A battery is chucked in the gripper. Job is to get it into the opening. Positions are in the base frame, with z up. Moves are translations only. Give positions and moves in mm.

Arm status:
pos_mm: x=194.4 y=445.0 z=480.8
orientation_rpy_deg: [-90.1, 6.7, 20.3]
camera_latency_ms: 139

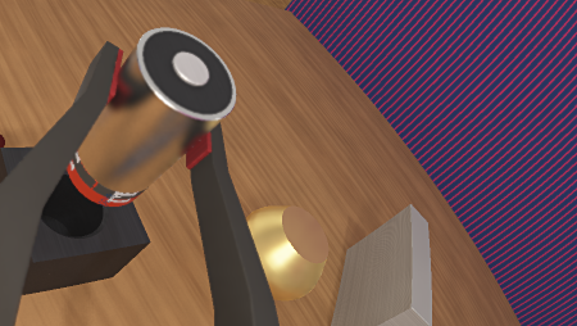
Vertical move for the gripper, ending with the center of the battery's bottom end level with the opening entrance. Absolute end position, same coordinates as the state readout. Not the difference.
x=194.4 y=445.0 z=444.3
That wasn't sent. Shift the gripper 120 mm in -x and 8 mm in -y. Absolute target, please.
x=74.4 y=437.0 z=480.8
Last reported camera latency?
139 ms
